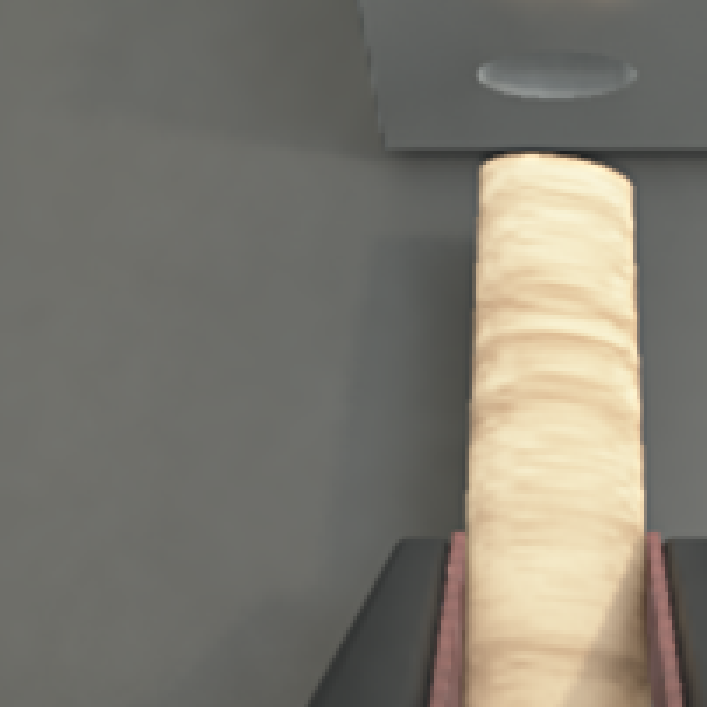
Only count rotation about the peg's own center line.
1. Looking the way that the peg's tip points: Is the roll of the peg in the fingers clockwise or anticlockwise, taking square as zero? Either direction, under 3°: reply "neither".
Clockwise
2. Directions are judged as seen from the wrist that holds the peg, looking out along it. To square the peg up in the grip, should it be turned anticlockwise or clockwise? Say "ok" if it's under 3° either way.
Anticlockwise
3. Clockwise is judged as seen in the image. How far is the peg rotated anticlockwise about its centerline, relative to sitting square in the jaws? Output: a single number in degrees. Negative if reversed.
-14
